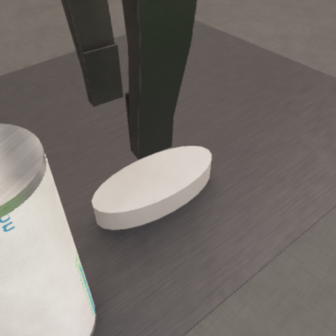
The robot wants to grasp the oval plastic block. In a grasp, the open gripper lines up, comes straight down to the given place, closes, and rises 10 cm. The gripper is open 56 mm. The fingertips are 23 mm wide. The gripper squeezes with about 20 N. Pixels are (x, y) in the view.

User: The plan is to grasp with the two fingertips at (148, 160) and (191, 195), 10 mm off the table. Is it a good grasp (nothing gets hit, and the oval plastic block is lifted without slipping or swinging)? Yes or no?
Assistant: Yes
